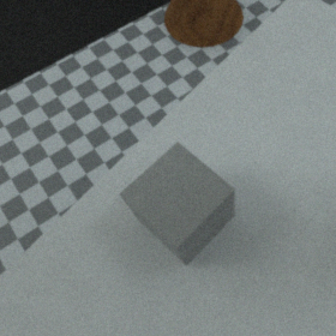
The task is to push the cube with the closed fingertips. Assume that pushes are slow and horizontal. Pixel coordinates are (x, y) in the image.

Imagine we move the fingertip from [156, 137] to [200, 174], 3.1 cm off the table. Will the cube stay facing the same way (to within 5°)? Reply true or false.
false
